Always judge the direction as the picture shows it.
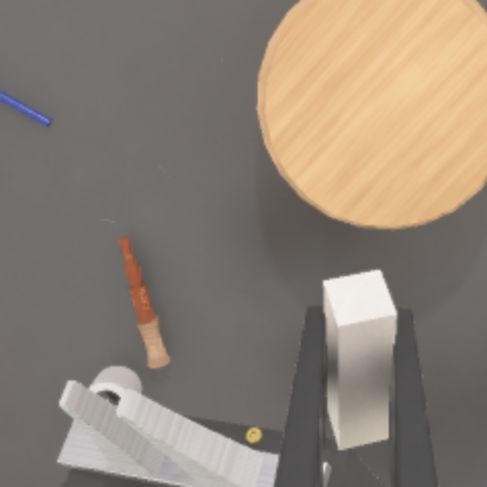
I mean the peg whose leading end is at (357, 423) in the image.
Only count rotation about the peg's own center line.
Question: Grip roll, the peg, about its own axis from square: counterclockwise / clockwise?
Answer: Counterclockwise
